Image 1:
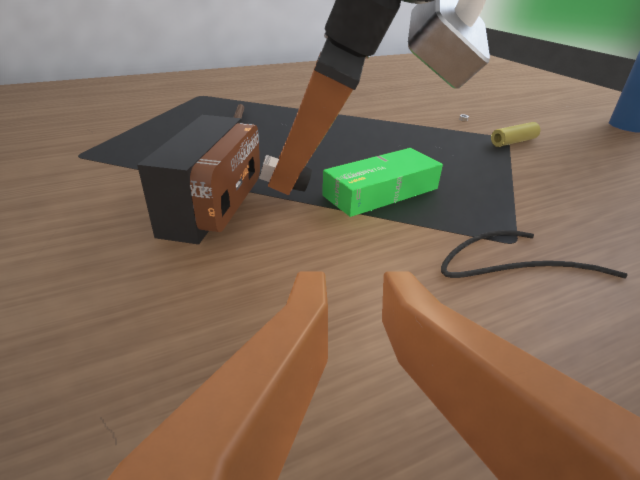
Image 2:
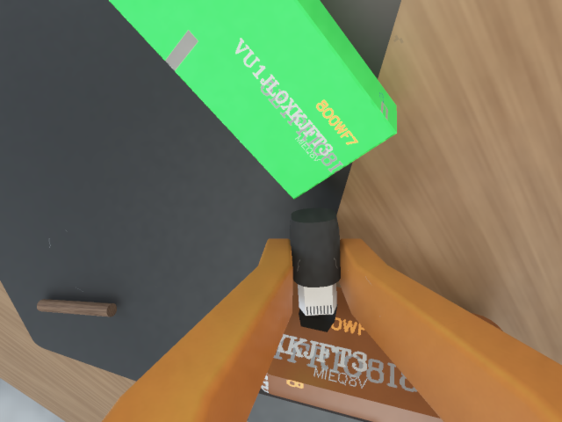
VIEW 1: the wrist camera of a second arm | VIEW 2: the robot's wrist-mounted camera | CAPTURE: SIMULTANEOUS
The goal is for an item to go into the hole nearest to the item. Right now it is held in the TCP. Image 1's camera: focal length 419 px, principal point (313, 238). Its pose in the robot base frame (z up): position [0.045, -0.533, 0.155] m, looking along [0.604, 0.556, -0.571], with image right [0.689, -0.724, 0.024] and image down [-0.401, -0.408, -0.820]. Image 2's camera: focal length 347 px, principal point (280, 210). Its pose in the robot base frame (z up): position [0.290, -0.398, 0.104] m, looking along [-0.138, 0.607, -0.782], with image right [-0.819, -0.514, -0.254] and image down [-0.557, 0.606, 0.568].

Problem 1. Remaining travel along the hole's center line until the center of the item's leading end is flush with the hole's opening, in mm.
9.5 mm

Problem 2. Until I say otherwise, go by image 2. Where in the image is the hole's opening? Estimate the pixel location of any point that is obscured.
(317, 314)

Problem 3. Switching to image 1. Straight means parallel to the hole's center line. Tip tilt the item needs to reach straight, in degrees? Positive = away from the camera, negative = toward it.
+16°

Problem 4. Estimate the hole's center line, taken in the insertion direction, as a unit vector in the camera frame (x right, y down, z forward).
[-0.98, -0.13, 0.15]

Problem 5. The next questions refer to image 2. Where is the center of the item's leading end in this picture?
(317, 304)

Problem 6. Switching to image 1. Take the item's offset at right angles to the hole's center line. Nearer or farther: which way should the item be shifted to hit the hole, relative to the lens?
Farther

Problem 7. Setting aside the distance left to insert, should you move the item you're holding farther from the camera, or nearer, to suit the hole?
Farther

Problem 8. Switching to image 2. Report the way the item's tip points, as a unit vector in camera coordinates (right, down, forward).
[0.07, 0.96, 0.28]

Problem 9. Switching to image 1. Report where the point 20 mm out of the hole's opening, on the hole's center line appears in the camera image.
(275, 170)

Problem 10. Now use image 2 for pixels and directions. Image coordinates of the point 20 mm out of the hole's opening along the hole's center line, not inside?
(320, 281)

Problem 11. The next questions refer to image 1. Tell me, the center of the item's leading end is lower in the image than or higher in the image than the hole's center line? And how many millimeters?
Higher, 2.4 mm

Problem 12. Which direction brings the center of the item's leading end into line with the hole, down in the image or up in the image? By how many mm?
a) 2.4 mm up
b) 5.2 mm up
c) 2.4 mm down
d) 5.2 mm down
c

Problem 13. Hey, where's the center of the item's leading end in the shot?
(262, 165)

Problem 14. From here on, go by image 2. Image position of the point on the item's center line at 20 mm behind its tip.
(315, 258)

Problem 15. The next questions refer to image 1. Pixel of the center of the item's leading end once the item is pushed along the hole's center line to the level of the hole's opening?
(251, 164)

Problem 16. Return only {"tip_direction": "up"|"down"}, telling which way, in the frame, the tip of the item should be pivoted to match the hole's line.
{"tip_direction": "down"}

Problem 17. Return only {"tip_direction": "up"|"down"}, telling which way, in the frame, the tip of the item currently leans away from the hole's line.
{"tip_direction": "up"}

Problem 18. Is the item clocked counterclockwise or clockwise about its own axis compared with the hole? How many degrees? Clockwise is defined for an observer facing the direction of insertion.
Counterclockwise, 15°

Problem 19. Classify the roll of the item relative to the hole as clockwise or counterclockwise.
Counterclockwise

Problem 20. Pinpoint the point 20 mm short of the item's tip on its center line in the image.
(287, 173)

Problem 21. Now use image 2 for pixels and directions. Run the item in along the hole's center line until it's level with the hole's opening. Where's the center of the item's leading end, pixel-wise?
(316, 319)

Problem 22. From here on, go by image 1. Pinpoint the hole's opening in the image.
(251, 167)

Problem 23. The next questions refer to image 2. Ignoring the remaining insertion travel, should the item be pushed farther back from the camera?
Yes.
